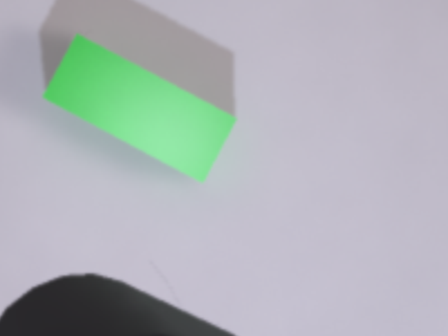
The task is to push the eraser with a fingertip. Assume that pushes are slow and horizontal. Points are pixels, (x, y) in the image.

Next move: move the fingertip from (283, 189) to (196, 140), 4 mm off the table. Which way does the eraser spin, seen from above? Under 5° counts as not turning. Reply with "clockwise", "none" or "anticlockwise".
none
